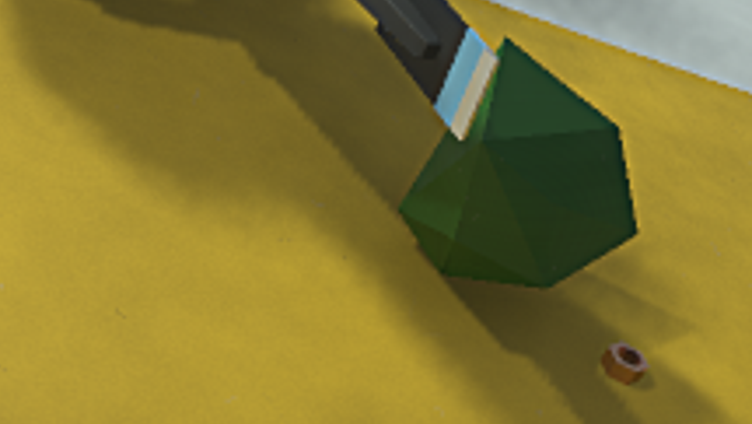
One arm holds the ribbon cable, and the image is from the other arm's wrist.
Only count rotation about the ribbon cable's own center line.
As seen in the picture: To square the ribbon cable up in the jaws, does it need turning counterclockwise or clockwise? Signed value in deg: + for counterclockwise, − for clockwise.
-6.8
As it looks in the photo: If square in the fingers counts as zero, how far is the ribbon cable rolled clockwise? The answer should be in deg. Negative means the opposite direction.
-6.8
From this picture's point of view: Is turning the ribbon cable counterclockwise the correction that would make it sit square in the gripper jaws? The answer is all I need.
No
